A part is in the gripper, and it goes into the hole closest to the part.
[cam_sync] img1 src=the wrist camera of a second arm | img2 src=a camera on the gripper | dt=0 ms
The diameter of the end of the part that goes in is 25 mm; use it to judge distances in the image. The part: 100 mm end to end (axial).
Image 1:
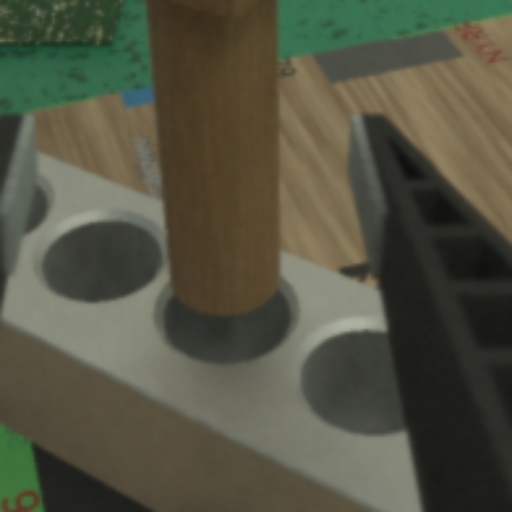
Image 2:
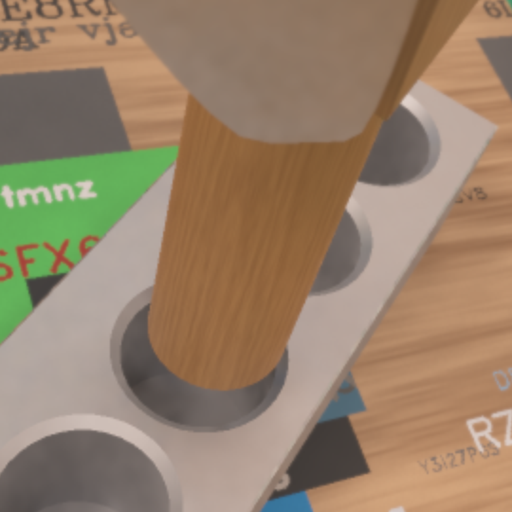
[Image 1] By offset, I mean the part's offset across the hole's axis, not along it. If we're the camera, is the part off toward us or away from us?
away from us

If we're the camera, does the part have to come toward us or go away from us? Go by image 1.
toward us

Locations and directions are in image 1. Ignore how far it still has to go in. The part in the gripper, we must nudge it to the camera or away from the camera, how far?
To the camera, 1.8 mm.
